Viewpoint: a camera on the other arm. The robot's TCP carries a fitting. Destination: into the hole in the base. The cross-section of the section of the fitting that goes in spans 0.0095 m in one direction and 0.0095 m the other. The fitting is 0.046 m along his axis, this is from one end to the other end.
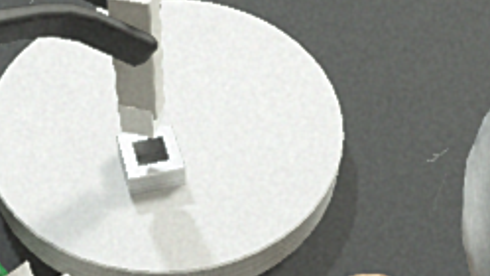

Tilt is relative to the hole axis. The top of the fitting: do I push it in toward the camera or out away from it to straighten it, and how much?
In toward the camera, 4.2 degrees

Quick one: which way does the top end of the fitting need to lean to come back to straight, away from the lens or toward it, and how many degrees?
Toward the lens, 4.2°

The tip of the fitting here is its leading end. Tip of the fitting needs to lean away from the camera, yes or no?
Yes

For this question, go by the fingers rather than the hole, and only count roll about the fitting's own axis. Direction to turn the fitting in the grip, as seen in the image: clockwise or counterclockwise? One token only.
counterclockwise

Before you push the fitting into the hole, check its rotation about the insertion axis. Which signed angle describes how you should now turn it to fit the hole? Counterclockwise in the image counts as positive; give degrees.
+31.2°

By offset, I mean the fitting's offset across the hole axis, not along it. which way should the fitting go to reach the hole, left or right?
right

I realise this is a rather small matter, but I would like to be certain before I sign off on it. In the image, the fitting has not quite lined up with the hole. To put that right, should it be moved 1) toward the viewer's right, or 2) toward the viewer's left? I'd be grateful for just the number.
1
